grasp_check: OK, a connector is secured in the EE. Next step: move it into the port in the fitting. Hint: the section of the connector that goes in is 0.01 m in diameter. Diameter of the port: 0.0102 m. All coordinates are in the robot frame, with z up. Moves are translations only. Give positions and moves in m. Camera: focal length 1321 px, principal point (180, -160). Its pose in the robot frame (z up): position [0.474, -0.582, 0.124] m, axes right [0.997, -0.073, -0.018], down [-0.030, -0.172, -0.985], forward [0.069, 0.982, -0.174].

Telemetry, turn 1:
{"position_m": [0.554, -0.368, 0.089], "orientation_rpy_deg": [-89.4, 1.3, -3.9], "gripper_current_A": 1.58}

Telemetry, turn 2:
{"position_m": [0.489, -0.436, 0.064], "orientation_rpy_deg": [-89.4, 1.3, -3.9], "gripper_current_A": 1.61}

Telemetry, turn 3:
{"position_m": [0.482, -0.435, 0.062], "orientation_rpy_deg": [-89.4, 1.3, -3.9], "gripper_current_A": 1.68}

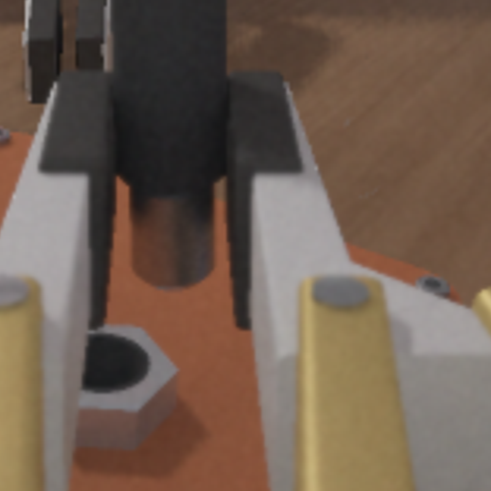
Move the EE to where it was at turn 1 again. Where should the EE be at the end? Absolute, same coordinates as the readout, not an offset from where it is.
[0.554, -0.368, 0.089]

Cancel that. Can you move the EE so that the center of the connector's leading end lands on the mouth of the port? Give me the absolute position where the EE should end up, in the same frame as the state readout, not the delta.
[0.473, -0.429, 0.048]

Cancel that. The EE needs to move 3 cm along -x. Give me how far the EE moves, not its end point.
[-0.030, 0.000, 0.000]
